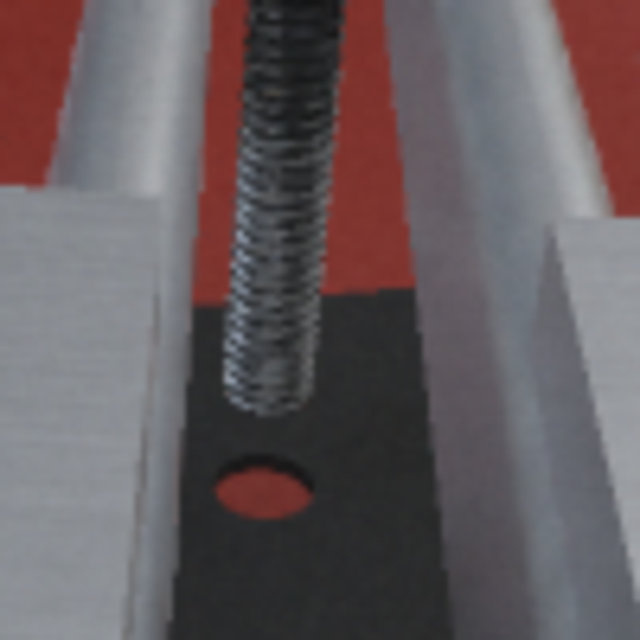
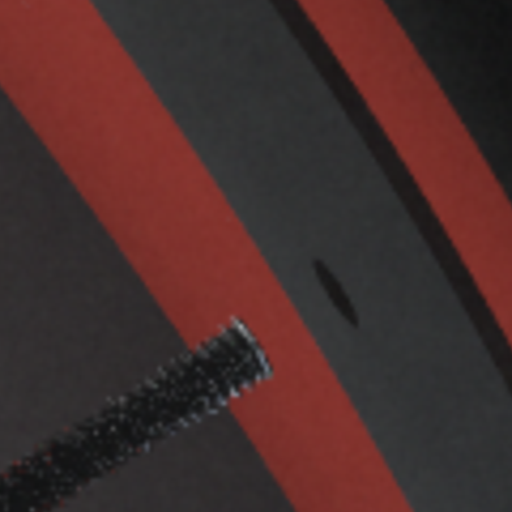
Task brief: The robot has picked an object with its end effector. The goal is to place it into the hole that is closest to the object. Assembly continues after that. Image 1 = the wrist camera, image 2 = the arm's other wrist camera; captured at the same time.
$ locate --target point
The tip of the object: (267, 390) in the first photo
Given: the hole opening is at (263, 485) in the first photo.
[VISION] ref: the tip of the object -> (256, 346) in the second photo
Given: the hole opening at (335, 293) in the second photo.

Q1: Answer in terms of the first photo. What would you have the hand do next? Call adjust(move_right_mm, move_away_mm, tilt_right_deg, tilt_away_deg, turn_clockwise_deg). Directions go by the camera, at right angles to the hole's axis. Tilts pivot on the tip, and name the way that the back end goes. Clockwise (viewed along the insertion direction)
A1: adjust(0.3, 0.0, 0, 0, 0)
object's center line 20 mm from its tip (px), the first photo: (282, 196)
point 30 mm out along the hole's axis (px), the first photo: (285, 206)
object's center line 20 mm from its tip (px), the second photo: (104, 441)
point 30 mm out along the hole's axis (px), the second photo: (110, 435)
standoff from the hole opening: 10.9 mm
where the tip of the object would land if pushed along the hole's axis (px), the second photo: (337, 295)
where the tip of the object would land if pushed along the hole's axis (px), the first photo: (259, 485)
